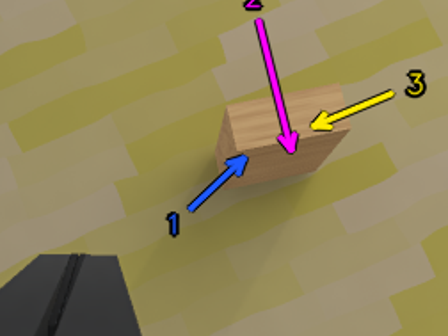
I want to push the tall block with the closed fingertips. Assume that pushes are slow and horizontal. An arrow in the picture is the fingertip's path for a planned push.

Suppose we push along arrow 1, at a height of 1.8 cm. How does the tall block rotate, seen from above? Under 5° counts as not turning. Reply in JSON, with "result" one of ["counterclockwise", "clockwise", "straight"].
{"result": "clockwise"}
